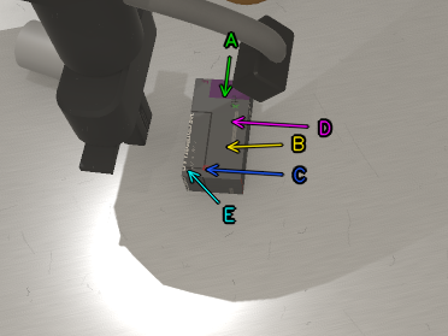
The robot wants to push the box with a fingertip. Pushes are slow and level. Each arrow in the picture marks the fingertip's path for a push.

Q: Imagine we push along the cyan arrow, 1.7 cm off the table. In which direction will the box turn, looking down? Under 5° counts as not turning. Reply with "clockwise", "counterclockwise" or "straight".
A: clockwise
